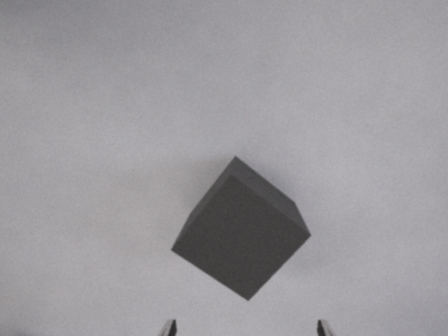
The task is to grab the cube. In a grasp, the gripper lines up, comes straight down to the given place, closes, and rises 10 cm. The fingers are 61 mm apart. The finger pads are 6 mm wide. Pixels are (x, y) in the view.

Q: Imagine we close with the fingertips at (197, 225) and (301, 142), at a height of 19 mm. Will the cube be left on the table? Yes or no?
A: Yes
